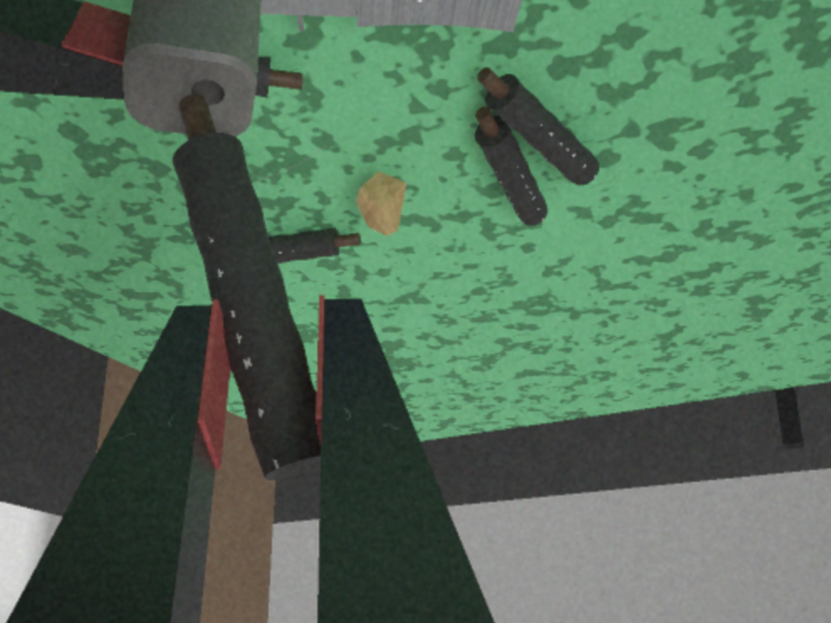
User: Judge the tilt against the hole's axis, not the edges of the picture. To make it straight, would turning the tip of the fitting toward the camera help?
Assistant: No
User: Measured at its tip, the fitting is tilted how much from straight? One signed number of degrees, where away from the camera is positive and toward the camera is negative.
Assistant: -8°
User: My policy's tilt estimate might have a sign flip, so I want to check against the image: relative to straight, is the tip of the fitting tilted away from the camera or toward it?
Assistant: The tip is tilted toward the camera.
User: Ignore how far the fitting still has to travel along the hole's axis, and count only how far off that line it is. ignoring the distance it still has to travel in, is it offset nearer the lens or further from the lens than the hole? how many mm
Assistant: further from the lens, 0.7 mm
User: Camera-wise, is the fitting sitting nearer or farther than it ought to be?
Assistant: farther
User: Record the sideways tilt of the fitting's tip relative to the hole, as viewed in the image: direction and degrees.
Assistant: Left, 19°
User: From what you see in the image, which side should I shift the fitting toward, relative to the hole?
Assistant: The right
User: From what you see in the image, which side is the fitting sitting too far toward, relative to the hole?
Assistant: The left
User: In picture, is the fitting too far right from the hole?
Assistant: No
